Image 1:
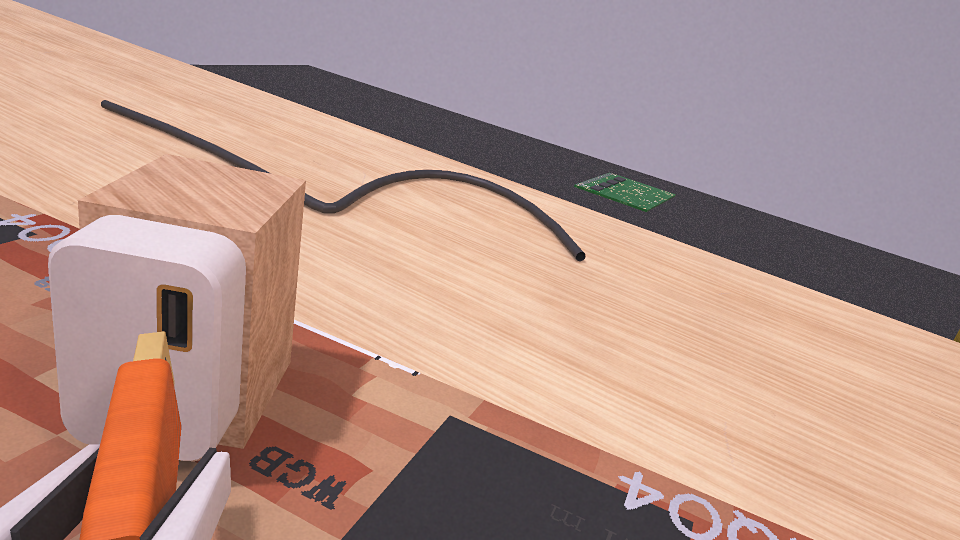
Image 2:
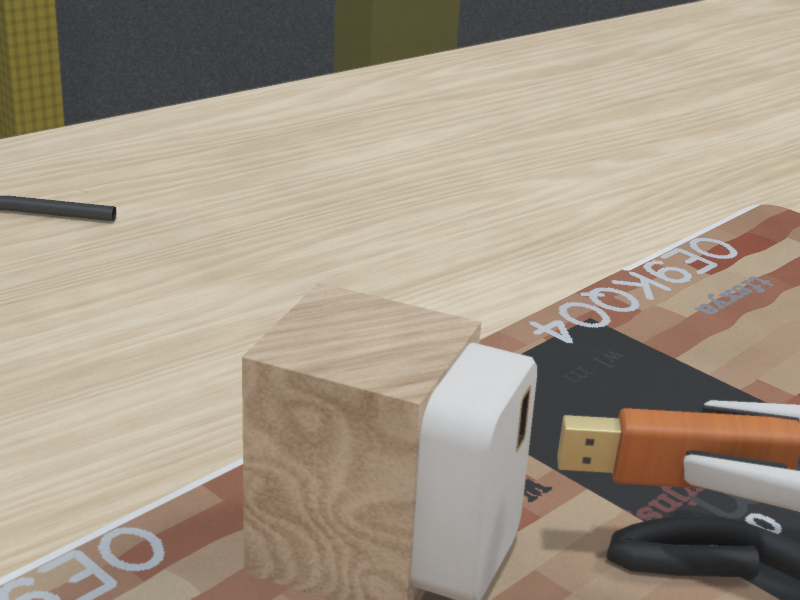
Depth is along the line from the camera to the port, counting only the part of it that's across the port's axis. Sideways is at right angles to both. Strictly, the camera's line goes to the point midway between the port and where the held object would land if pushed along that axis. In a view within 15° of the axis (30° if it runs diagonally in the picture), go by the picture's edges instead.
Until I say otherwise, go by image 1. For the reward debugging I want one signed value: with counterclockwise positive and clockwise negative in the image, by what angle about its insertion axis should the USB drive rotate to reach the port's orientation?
-8°
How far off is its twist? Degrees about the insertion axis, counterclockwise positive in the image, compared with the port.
+8
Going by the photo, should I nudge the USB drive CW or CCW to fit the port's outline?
Nudge it 8° CW.
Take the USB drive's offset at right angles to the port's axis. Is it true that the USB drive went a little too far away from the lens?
Yes
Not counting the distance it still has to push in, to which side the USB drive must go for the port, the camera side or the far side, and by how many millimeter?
To the camera side, 2.9 mm.
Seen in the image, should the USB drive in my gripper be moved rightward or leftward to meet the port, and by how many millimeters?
Leftward, 2.7 mm
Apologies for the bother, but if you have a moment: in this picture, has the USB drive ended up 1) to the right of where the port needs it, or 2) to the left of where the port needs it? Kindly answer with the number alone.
1
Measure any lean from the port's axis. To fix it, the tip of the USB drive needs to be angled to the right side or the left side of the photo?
It needs to be angled to the right side.
